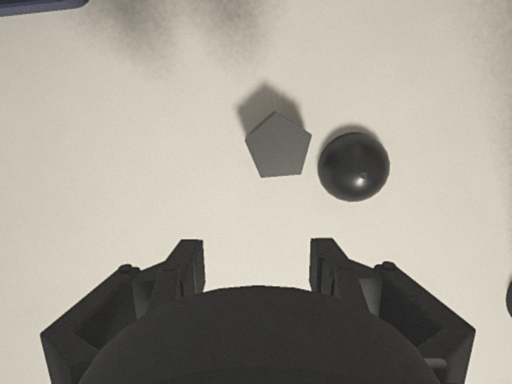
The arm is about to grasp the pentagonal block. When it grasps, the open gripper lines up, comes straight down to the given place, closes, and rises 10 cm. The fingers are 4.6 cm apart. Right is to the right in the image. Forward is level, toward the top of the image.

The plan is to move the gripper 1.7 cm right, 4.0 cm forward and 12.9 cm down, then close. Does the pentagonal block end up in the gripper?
No

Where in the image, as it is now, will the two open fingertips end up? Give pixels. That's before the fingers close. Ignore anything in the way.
(247, 134) and (306, 133)

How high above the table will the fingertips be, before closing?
1.4 cm

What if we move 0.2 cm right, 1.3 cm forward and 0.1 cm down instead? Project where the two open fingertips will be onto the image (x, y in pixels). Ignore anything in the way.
(208, 233) and (315, 232)

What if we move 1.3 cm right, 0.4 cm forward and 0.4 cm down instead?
(234, 247) and (337, 246)

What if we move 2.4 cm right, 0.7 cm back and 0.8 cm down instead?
(258, 264) and (356, 263)

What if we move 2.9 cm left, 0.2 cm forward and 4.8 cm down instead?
(165, 216) and (245, 215)

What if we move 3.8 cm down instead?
(214, 227) and (298, 226)

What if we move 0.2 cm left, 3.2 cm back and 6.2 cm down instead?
(218, 258) and (289, 257)

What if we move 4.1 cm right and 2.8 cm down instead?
(291, 234) and (379, 233)

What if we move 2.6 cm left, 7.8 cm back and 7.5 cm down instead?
(189, 306) and (252, 305)
